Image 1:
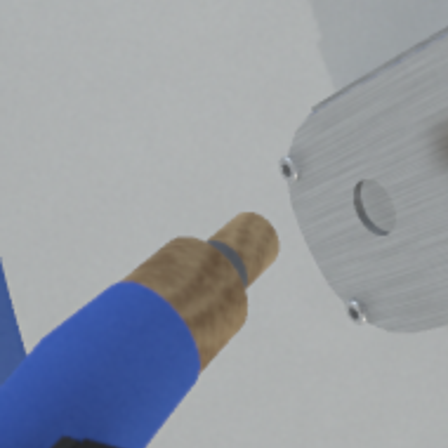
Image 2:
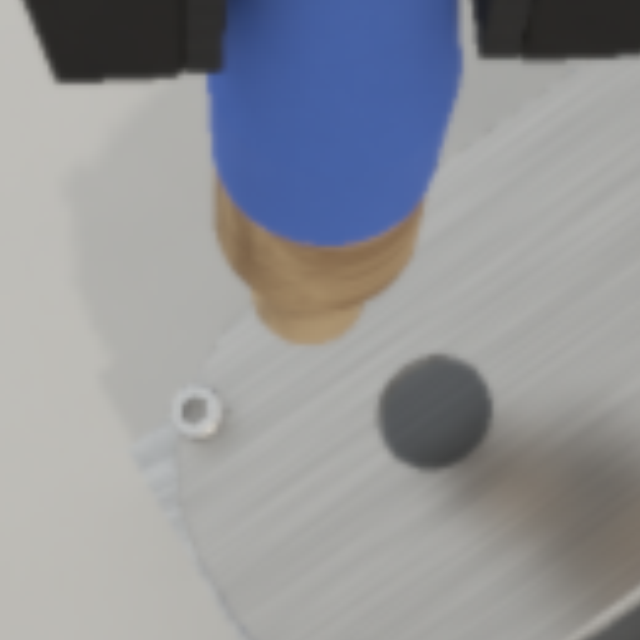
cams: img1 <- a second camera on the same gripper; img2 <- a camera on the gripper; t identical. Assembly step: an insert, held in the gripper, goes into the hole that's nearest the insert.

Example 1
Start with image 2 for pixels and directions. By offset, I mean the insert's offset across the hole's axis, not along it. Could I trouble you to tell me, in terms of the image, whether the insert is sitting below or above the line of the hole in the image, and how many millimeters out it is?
Above, 2.3 mm

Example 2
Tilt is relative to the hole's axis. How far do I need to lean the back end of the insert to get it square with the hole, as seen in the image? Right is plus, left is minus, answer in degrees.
-21°

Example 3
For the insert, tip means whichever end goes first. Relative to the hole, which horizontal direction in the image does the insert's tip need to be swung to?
Right

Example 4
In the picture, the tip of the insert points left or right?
left

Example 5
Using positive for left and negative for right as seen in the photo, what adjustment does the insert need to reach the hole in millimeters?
-2.7 mm
